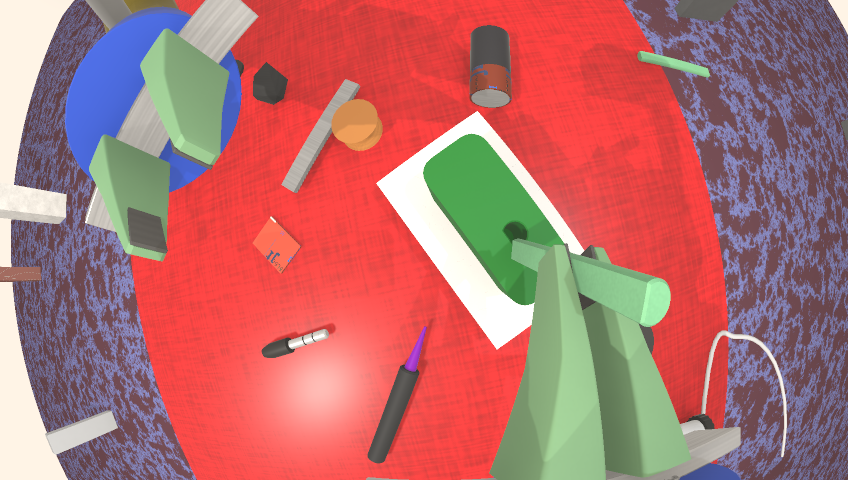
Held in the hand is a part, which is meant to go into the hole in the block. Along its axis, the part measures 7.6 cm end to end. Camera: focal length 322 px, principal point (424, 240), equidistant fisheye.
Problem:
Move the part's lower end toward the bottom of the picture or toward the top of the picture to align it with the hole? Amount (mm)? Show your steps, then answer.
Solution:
Tip at (517, 249), hole at (515, 234)
Gap along the axis ≈ 0.9 mm
Pushed straight in, it lands at (517, 249)
Its miss has a component of 15.6 px toward the bottom of the picture
Scale that way ≈ 2.62 px/mm
Offset = 15.6 / 2.62 = 6.0 mm
Answer: 6.0 mm up
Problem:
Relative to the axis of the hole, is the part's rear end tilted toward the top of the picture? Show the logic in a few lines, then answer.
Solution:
Tip at (517, 249)
50 mm back along its center line: (583, 274)
If it were straight, that would be at (556, 245)
The difference has a component of 30.3 px toward the bottom of the picture
At about 4.35 px/mm, that's 30.3 / 4.35 = 7.0 mm
Its rear end leans asin(7.0 / 50) = 8° that way, so its tip points toward the top of the picture
Answer: No
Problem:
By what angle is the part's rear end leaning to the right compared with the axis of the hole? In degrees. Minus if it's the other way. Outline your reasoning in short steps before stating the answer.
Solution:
Tip at (517, 249)
50 mm back along its center line: (583, 274)
If it were straight, that would be at (556, 245)
The difference has a component of 27.5 px to the right
At about 3.95 px/mm, that's 27.5 / 3.95 = 7.0 mm
Its rear end leans asin(7.0 / 50) = 8° that way, so its tip points to the left
Answer: 8
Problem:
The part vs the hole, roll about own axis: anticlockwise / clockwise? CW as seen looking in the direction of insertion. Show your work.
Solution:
Across its tip, its midline runs from (516, 259) to (518, 239)
Matched to the hole, that would run from (522, 257) to (512, 241)
So it's rolled about 40° clockwise
Answer: Clockwise
